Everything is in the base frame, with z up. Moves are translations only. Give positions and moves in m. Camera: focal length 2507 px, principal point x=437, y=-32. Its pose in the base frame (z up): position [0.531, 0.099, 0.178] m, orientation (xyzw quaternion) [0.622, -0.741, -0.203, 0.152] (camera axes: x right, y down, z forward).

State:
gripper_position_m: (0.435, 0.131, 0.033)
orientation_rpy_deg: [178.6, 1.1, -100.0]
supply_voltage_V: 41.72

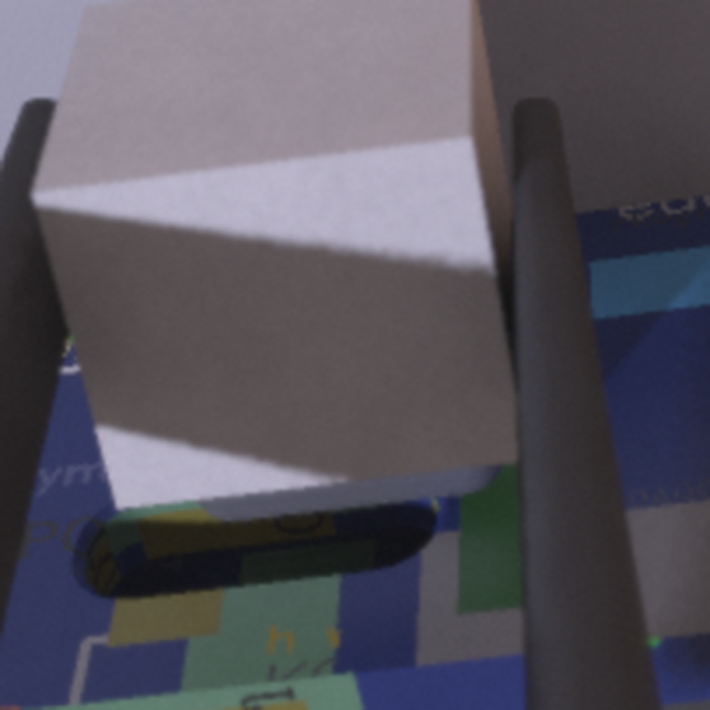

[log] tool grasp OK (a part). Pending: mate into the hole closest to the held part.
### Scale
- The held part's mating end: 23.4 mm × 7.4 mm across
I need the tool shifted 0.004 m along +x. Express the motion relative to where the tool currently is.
(0.004, 0.000, 0.000)
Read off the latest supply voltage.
41.72 V
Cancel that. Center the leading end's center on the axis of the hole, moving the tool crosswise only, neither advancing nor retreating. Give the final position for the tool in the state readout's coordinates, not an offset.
(0.435, 0.138, 0.035)
